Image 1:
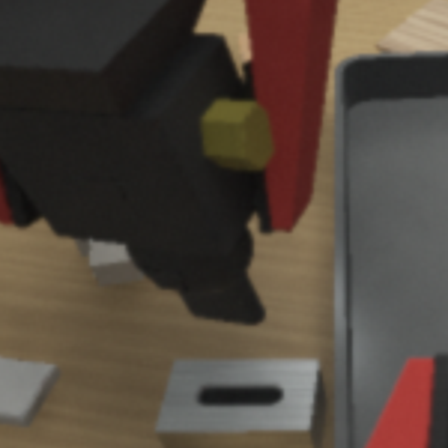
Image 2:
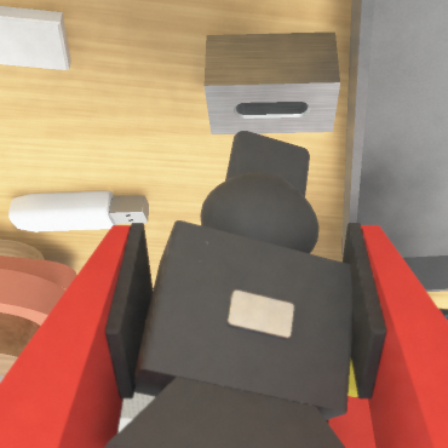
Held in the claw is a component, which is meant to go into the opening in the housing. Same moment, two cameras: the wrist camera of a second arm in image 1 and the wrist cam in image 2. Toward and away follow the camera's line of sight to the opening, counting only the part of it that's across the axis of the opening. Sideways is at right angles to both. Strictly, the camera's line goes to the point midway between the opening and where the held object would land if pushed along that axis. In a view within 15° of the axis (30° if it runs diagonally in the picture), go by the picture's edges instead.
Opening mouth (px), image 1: [239, 394]
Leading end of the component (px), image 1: [228, 313]
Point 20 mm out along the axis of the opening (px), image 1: [218, 332]
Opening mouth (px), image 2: [271, 110]
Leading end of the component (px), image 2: [272, 144]
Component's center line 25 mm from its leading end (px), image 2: [256, 246]
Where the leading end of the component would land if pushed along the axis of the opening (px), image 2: [271, 87]
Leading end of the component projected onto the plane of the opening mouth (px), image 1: [244, 364]

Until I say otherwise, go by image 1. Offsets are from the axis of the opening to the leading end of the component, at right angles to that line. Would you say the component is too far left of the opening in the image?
No

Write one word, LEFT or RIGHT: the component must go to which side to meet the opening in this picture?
LEFT

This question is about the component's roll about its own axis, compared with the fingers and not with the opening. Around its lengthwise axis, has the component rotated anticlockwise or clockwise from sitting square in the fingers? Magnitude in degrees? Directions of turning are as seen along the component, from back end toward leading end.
15.5 deg clockwise

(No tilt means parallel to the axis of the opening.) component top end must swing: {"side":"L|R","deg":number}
{"side":"R","deg":8.0}

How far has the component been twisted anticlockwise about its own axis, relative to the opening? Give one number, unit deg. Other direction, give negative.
-17.6

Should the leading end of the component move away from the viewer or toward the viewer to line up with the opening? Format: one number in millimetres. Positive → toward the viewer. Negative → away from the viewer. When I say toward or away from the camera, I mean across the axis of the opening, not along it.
7.7
